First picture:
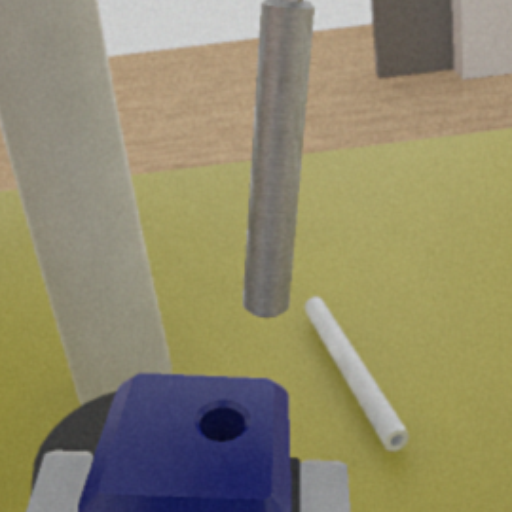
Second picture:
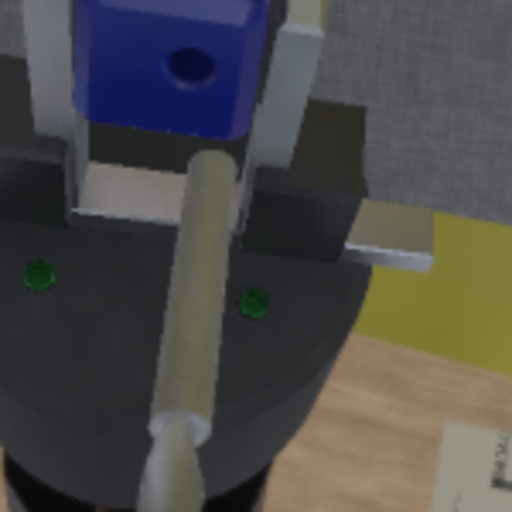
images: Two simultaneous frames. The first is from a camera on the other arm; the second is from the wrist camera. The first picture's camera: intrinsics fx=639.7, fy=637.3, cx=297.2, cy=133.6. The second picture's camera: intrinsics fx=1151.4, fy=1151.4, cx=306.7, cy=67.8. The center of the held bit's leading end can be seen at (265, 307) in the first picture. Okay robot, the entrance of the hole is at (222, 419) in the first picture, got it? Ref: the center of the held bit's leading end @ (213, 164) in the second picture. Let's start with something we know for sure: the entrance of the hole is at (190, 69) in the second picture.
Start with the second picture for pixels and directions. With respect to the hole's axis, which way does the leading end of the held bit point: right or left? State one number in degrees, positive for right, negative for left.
0

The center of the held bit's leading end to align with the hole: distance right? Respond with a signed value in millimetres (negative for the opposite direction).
-4.1

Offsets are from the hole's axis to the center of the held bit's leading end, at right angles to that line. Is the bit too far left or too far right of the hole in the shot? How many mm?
Right, 4.1 mm

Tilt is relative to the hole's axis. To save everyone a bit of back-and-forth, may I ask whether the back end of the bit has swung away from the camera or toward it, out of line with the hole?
Toward
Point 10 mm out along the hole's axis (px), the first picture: (226, 347)
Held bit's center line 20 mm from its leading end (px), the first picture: (278, 130)
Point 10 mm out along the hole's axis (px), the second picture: (179, 128)
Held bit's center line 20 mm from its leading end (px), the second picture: (194, 313)
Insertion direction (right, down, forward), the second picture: [0.03, -0.64, 0.76]
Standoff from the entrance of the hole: 15.1 mm
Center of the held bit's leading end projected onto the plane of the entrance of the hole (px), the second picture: (225, 71)
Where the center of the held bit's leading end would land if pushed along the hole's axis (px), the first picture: (258, 418)

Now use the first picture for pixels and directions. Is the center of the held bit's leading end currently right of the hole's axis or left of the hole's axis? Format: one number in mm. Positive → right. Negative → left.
4.1

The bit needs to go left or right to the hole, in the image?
Left
